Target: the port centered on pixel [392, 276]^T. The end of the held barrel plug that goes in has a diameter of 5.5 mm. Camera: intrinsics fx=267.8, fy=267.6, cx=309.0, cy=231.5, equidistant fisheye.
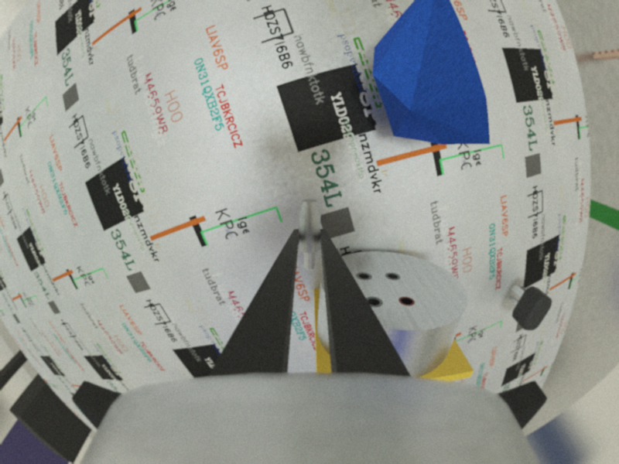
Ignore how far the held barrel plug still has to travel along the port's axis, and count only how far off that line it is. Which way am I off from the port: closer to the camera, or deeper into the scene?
Closer to the camera.

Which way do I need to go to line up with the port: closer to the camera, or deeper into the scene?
Deeper into the scene.

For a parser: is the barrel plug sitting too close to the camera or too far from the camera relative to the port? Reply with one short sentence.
It is too close to the camera.

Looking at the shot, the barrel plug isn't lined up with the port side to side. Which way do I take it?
Right

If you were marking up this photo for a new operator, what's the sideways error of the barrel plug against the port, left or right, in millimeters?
Left, 45.3 mm

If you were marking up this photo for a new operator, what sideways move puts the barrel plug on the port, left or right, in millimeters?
Right, 45.3 mm

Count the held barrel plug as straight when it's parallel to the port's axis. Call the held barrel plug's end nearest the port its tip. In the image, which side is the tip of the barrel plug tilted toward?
Right

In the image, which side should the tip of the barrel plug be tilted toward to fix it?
Left

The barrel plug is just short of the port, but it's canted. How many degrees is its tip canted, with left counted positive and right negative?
-2°
